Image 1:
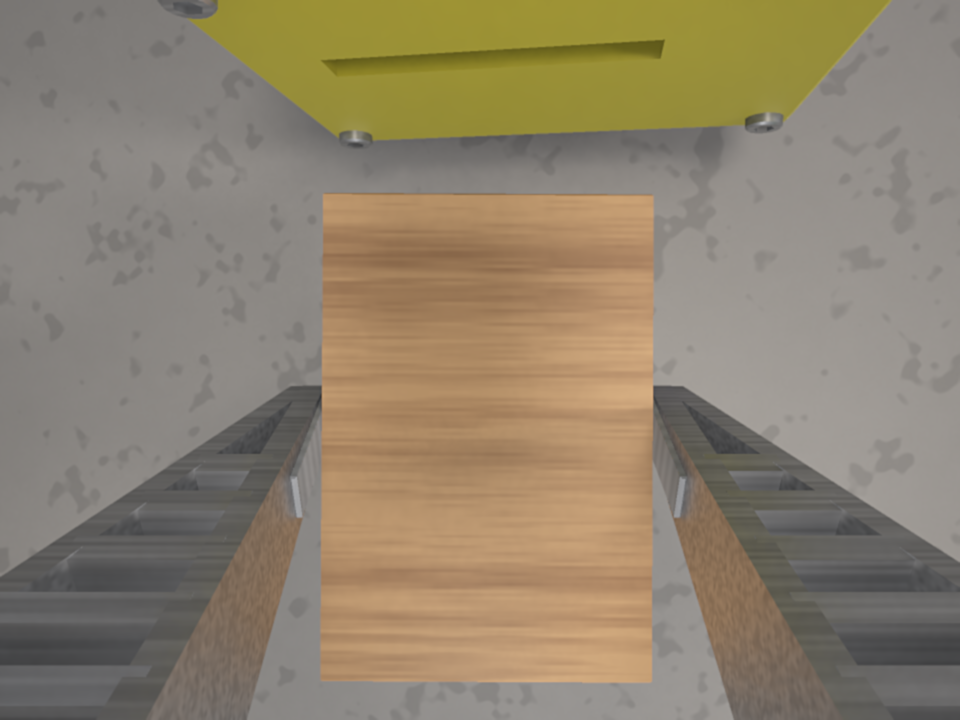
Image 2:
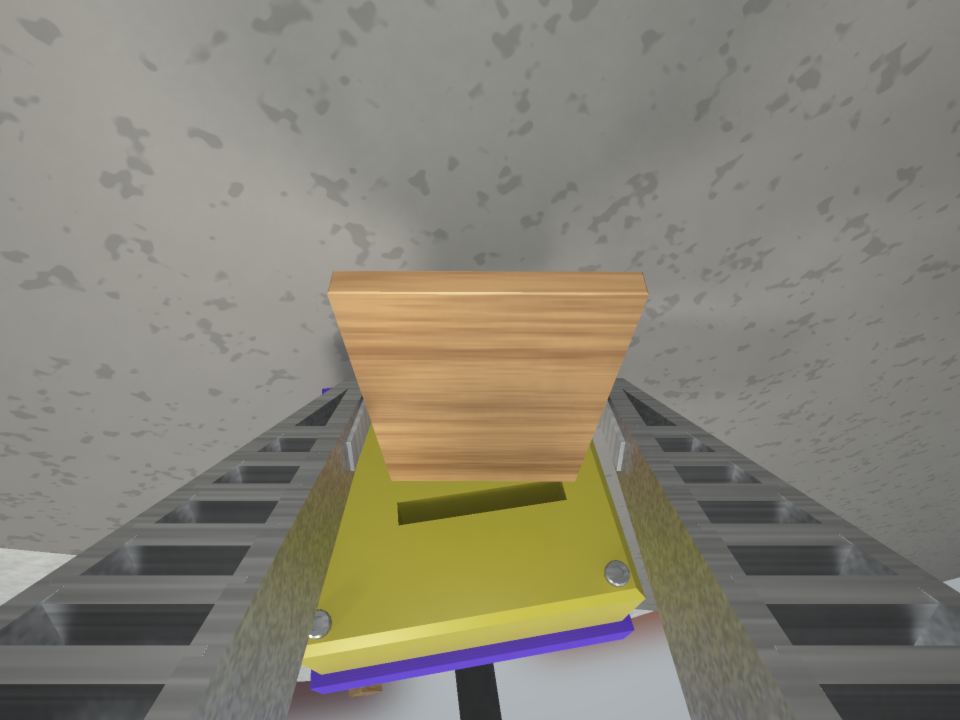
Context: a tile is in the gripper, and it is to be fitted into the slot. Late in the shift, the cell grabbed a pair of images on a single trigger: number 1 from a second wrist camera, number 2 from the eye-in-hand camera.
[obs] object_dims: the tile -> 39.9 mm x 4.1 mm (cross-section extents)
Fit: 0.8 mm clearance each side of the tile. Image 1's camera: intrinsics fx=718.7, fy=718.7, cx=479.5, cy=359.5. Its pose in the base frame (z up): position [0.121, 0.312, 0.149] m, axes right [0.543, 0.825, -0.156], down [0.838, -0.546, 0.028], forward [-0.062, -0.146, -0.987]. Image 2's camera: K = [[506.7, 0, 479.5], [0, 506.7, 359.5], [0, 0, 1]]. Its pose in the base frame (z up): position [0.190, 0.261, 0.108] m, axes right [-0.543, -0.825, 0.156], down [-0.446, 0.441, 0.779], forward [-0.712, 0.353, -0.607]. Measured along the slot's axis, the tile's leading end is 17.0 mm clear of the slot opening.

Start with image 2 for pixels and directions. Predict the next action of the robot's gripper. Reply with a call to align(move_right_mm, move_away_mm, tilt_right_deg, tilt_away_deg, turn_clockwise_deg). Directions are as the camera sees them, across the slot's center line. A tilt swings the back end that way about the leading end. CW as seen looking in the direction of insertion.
align(-0.1, 0.5, 0, 2, -9)
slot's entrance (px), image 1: (489, 59)
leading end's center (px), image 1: (488, 197)
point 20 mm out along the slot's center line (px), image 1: (489, 222)
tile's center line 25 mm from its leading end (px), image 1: (487, 399)
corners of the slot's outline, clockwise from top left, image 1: (320, 60), (665, 39), (660, 58), (336, 76)
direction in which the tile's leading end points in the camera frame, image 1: [0.00, -1.00, 0.00]
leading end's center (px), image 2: (483, 472)
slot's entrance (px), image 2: (482, 501)
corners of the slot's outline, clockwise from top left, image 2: (397, 502), (561, 478), (566, 499), (398, 525)
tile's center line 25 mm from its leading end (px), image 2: (484, 416)
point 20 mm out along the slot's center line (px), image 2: (482, 464)
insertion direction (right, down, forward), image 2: [0.00, 0.61, 0.79]
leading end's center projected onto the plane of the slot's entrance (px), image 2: (482, 503)
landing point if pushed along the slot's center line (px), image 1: (488, 58)

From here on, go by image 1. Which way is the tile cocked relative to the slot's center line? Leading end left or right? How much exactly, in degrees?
0°
